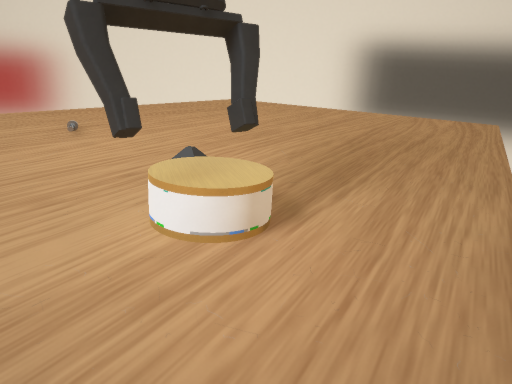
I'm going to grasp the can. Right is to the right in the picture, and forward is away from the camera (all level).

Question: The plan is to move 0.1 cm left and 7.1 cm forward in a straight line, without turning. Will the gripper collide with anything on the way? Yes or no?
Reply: No
